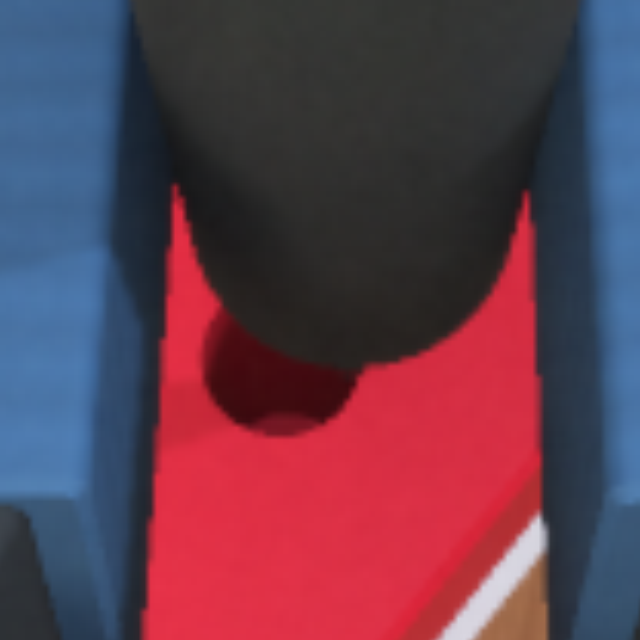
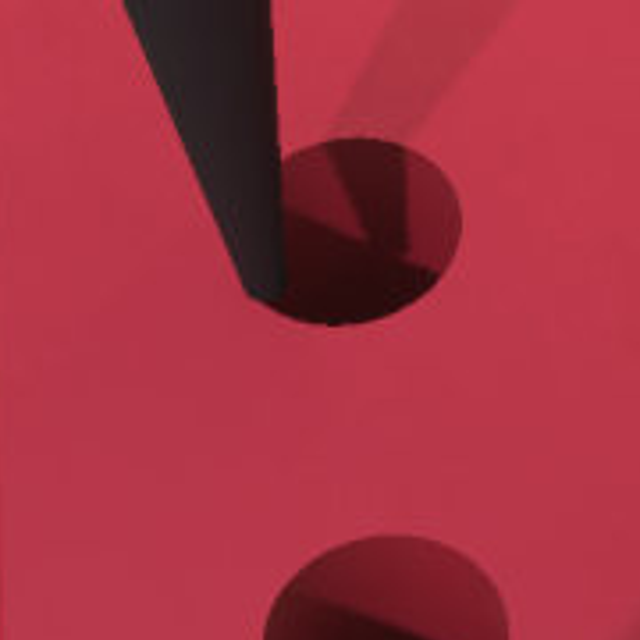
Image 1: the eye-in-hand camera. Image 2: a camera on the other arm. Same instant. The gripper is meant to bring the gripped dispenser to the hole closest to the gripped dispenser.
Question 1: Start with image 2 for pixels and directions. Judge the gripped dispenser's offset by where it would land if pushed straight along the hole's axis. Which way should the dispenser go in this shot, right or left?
It should go right.
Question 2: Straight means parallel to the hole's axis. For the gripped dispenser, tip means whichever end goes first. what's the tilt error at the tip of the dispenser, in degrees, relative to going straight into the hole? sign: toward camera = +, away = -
+3°
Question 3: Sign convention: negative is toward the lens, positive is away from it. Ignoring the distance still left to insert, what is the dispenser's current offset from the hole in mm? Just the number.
-2.5
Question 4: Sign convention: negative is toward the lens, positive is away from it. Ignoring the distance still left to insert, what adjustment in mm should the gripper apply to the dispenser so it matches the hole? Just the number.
2.5
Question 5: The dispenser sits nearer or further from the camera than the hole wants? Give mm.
Nearer, 2.5 mm.
